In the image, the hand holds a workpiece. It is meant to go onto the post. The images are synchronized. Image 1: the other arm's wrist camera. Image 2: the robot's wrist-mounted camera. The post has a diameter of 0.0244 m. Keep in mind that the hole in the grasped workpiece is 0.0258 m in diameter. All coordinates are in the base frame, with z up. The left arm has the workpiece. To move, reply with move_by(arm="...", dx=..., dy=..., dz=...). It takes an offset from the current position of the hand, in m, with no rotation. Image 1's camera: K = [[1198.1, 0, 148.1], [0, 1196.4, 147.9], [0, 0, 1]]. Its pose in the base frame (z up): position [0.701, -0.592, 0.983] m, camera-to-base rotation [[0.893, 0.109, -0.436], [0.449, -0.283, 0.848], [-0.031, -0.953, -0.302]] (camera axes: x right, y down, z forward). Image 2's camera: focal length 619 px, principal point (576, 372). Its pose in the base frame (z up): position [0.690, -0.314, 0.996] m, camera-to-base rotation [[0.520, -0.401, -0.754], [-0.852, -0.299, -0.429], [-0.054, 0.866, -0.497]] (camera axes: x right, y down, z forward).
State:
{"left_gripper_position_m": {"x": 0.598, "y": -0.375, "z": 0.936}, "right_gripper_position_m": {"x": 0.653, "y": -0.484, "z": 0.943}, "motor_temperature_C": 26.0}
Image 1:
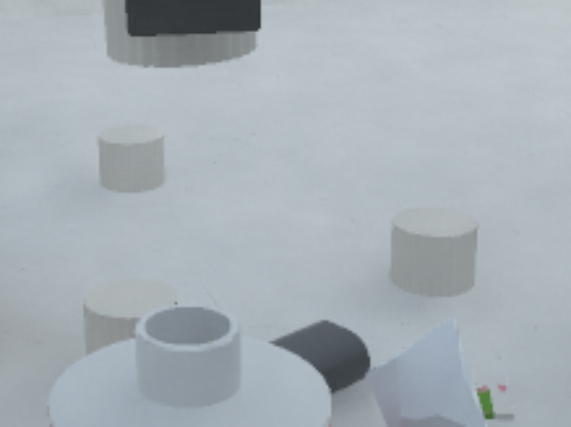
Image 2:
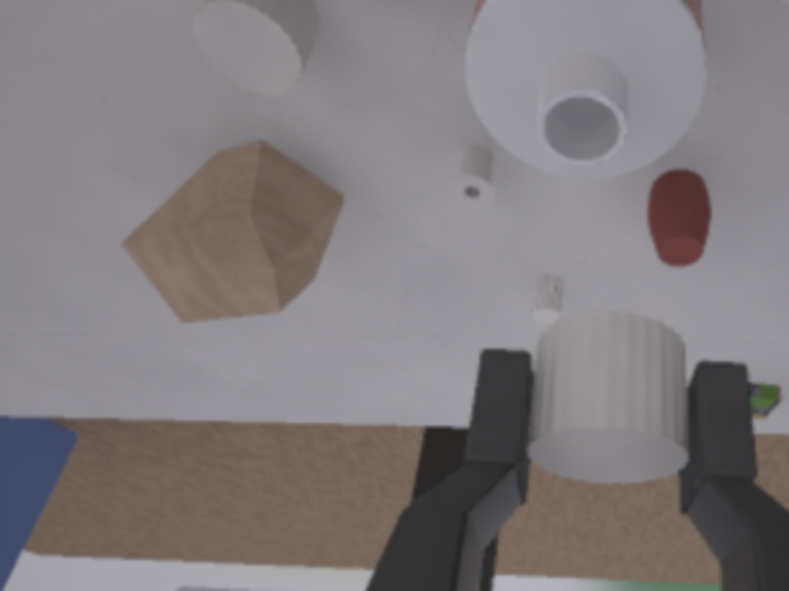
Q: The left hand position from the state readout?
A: {"x": 0.598, "y": -0.375, "z": 0.936}
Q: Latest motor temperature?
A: 26.0 C
